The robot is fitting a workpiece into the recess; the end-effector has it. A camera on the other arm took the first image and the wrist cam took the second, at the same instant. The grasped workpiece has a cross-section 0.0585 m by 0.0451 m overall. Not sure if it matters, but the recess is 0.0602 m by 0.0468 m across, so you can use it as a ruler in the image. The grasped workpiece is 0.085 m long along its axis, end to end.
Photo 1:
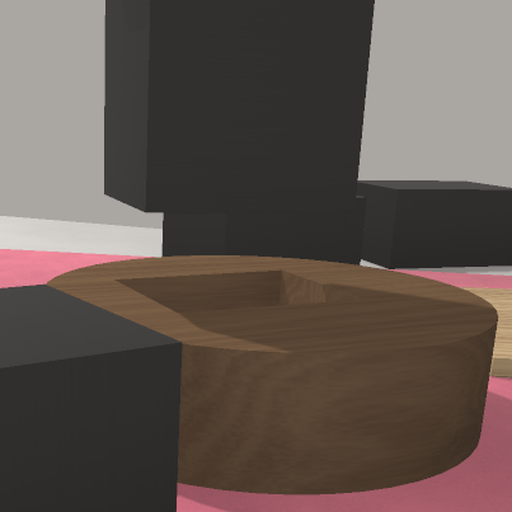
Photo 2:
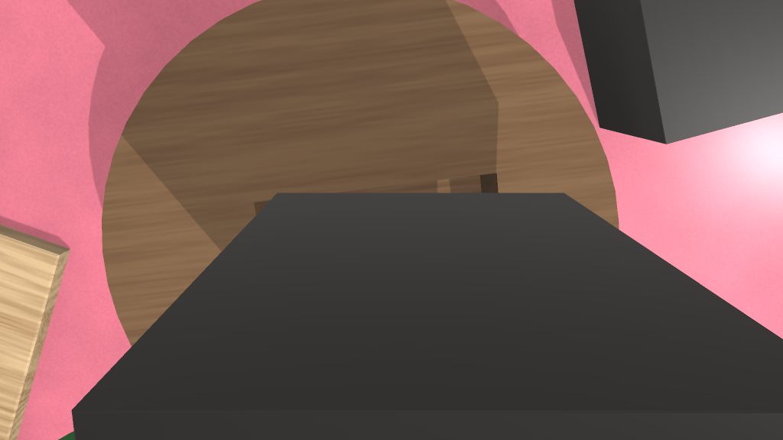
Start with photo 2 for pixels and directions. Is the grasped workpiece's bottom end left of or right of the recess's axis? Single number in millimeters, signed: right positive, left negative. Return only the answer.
7.4
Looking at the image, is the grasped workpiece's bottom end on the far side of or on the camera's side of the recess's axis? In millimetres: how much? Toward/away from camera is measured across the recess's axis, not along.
Camera's side, 3.8 mm
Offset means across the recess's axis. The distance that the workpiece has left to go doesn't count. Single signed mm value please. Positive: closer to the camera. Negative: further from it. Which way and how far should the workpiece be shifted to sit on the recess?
-3.8
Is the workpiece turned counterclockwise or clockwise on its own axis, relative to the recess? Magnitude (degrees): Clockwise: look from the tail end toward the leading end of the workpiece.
Clockwise, 7°
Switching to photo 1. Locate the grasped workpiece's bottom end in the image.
[223, 202]
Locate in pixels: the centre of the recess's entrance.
[236, 288]
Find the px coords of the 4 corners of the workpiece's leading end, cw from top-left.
[103, 194], [284, 194], [354, 211], [145, 213]
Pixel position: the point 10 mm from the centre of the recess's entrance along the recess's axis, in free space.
[238, 255]
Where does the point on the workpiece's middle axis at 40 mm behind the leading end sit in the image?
[230, 51]
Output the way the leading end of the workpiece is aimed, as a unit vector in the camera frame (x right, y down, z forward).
[-0.03, 0.95, 0.30]
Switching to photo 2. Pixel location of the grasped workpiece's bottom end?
[419, 297]
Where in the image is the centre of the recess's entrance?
[386, 277]
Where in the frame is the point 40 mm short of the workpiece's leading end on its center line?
[432, 390]
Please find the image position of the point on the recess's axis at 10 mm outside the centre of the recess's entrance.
[386, 291]
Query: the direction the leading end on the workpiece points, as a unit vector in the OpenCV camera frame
[0.00, -0.22, 0.98]
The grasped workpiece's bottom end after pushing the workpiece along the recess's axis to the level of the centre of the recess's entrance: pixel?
[414, 261]
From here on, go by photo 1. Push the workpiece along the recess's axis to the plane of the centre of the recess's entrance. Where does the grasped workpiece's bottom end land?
[218, 292]
